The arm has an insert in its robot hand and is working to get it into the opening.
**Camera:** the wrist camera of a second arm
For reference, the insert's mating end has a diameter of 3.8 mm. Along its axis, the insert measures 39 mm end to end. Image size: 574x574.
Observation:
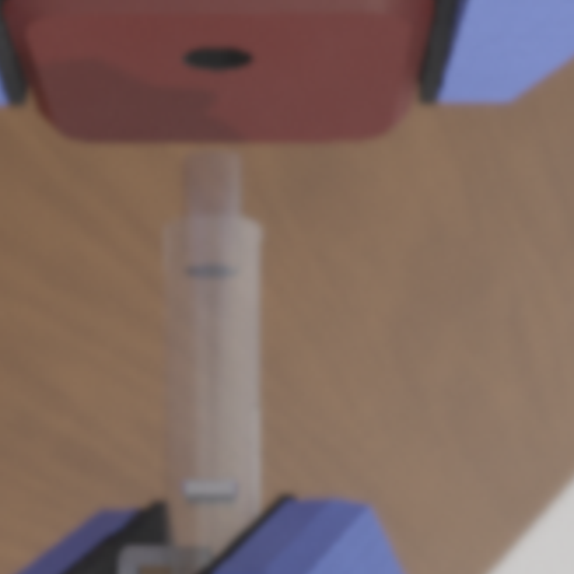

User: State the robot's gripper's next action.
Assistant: Shift the insert 6.8 mm toward the viewer. Then push it straight in.
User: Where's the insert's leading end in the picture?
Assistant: [212, 158]
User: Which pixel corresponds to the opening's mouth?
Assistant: [217, 59]
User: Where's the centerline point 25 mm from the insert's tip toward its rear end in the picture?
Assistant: [212, 538]
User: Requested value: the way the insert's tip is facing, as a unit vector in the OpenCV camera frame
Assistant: [0.00, -0.96, 0.29]
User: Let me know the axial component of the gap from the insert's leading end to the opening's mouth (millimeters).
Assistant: 4.6 mm
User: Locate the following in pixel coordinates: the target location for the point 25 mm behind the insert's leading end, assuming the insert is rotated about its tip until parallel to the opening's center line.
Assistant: [212, 538]
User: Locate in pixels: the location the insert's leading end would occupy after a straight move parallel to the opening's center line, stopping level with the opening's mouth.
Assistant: [212, 93]
